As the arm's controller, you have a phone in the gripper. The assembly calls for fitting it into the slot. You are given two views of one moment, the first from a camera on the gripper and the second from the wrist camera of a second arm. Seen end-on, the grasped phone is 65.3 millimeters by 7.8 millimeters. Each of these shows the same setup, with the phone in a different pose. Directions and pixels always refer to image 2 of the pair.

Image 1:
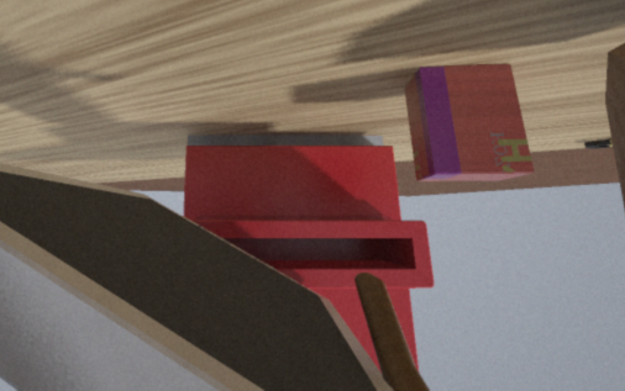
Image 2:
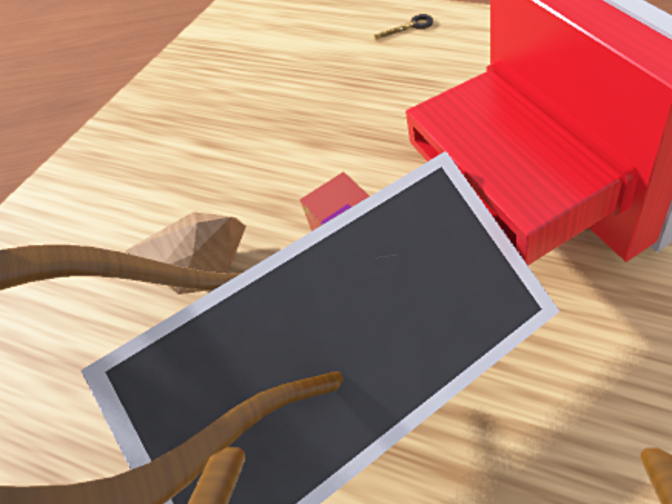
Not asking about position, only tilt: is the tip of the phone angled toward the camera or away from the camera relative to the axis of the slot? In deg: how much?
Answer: Away, 2.2°
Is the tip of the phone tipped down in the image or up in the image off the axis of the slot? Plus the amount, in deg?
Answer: Up, 3.4°
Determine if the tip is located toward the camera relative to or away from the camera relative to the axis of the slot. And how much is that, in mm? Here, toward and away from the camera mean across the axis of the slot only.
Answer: Toward, 15 mm

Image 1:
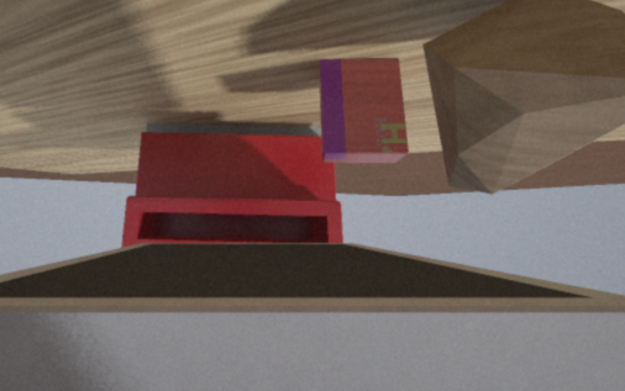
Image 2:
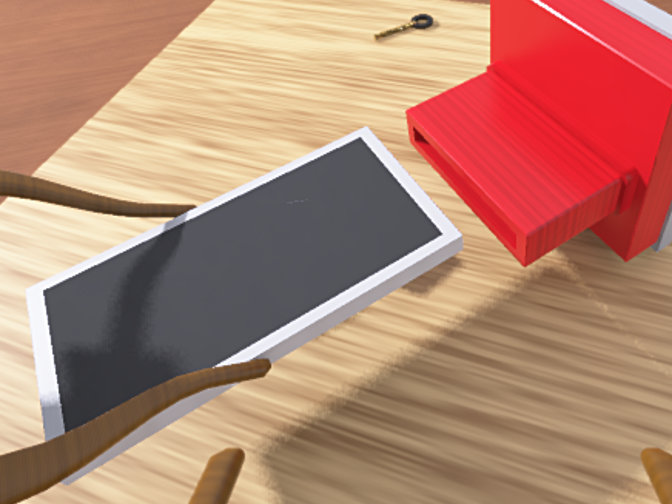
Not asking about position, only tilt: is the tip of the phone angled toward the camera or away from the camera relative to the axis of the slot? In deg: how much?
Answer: 0.0°
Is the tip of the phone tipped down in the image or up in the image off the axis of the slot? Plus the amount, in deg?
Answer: 0.0°
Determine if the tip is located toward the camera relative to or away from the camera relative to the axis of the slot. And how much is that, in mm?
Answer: Toward, 3 mm

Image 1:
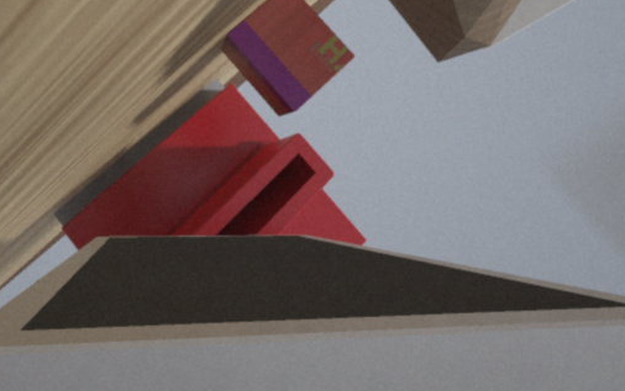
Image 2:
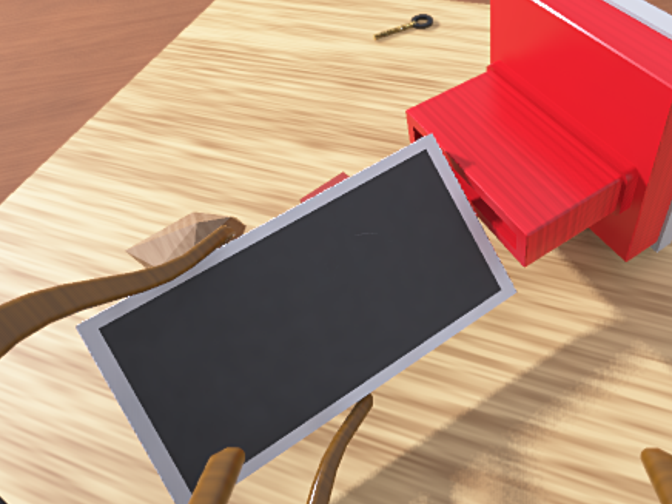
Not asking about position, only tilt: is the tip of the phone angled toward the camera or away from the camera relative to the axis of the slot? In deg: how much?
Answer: Toward, 0.9°
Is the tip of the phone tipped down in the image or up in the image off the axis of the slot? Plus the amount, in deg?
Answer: Up, 1.4°
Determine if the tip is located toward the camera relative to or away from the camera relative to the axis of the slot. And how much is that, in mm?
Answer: Toward, 3 mm
